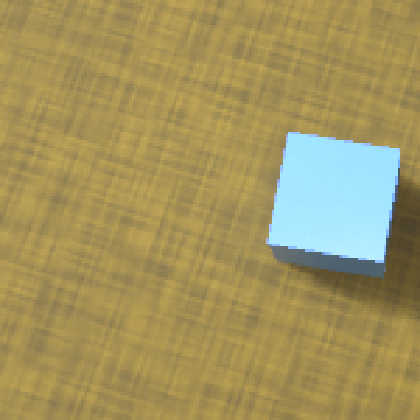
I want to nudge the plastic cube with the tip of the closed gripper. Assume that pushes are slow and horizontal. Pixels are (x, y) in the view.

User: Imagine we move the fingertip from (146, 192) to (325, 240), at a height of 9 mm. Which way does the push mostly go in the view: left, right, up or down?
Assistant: right

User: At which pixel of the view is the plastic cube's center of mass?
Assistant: (337, 207)

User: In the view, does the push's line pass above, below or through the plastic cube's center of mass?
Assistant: Below it

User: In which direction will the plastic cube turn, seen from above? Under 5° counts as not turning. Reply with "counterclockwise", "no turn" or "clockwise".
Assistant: counterclockwise
